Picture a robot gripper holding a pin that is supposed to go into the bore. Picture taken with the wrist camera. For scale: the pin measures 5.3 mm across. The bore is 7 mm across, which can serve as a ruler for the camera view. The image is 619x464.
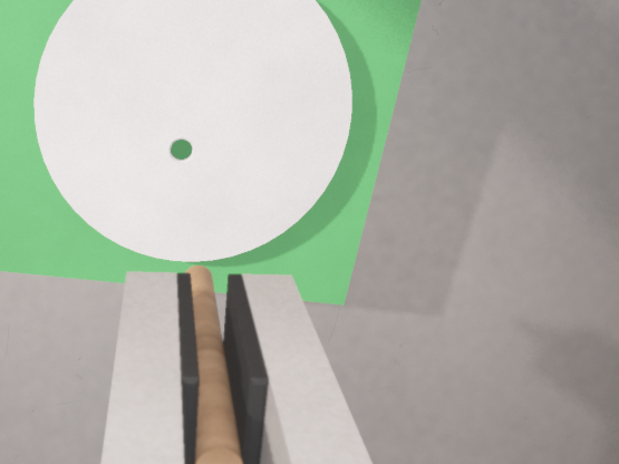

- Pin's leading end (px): [197, 278]
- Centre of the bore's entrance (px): [181, 150]
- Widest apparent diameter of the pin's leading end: 29 px
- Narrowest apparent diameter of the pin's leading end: 26 px
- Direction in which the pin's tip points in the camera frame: [-0.02, -0.37, 0.93]
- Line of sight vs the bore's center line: 15°
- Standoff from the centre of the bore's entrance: 88 mm
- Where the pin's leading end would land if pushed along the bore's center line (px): [183, 151]
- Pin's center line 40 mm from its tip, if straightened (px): [214, 430]
